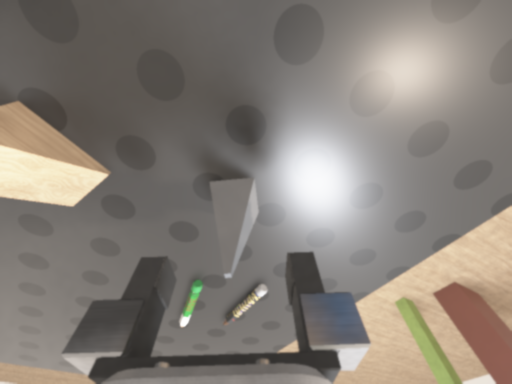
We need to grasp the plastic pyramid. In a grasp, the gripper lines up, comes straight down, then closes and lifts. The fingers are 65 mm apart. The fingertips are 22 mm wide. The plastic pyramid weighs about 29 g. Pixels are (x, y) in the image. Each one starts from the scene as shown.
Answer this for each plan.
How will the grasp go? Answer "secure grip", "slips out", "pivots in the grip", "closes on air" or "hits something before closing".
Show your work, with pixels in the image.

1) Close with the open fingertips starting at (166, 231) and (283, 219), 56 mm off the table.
Way in: clear.
Between the pads: nothing. They close 6 mm to the side of it.
Answer: closes on air

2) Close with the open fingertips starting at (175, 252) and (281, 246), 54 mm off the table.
Way in: clear.
The fingers overlap it by 18 mm from their tips.
Width at the pads: 10 mm
Once gripped, the pads press on it about 10° from head-on.
Weight: about 29 g
Center of mass: (233, 213), 0 mm horizontally from the middle of where it's gripped
The pads can hold that.
Answer: secure grip
